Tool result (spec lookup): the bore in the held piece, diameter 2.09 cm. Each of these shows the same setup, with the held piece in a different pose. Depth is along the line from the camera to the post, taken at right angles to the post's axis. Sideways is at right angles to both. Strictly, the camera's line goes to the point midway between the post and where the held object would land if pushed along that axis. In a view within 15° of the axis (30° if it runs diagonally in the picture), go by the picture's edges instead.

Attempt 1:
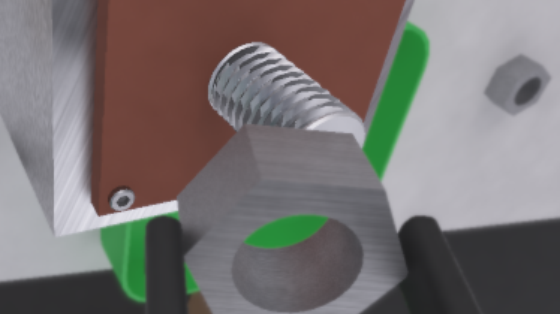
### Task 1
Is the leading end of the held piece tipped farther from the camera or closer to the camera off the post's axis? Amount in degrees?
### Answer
Farther, 19°
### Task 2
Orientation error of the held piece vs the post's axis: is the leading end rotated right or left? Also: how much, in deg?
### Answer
Right, 13°

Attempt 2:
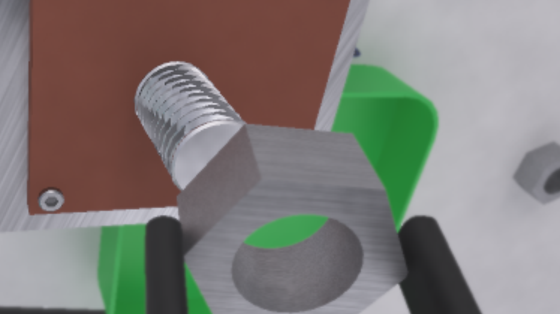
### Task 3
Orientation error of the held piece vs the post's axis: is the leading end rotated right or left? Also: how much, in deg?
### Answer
Right, 12°

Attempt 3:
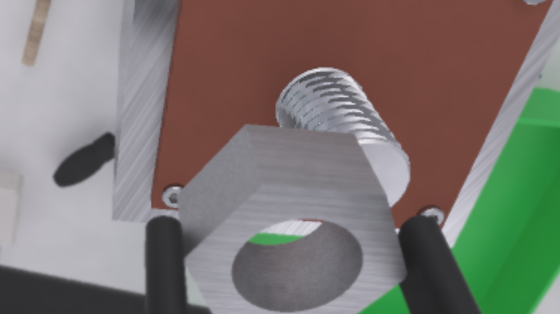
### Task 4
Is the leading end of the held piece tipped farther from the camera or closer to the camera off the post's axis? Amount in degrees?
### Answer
Closer, 2°
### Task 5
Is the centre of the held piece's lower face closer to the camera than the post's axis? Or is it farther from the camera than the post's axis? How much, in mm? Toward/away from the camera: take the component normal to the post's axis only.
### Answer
Closer, 7.7 mm
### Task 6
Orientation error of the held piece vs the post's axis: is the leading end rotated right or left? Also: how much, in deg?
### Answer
Right, 1°

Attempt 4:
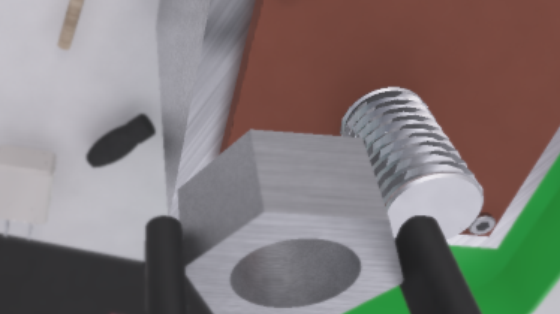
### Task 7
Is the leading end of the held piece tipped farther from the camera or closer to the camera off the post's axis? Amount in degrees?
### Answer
Closer, 9°
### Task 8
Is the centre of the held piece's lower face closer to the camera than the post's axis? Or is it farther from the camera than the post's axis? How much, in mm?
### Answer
Closer, 24.0 mm
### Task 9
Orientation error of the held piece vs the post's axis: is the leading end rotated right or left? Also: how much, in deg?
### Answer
Right, 5°
